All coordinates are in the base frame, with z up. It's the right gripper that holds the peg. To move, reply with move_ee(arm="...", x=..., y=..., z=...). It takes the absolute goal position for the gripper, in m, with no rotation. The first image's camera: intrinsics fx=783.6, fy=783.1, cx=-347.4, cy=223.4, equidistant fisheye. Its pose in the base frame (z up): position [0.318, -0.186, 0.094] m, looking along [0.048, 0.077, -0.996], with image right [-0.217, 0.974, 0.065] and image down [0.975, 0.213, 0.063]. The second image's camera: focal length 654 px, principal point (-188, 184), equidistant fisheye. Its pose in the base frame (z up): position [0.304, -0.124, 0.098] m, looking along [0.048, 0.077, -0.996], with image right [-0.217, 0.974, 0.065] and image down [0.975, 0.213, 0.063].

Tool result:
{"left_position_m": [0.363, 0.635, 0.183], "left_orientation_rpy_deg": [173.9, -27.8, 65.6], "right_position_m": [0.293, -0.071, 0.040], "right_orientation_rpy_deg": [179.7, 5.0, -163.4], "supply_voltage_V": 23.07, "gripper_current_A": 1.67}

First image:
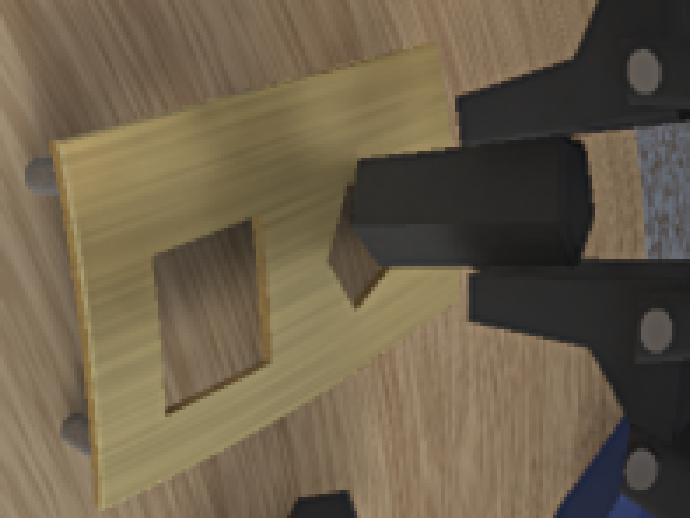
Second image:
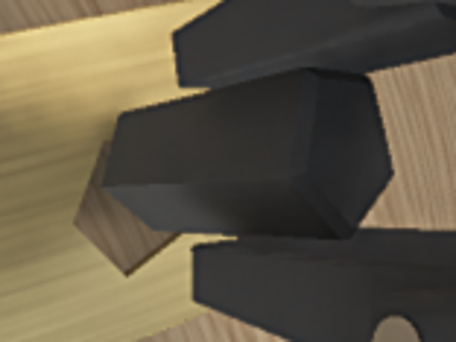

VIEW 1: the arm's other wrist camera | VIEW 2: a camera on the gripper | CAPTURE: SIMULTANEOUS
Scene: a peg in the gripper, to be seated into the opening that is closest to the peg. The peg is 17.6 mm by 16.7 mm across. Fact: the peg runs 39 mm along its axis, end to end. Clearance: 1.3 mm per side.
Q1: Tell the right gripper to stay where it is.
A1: move_ee(arm="right", x=0.293, y=-0.071, z=0.040)
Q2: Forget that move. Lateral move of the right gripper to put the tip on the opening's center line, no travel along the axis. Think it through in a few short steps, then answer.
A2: Now at [0.293, -0.071, 0.040]
Move by [0.006, 0.000, 0.000]
x: 0.293 + 0.006 = 0.299
y: -0.071 + 0.000 = -0.071
z: 0.040 + 0.000 = 0.040
Answer: move_ee(arm="right", x=0.299, y=-0.071, z=0.040)
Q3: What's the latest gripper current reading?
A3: 1.67 A
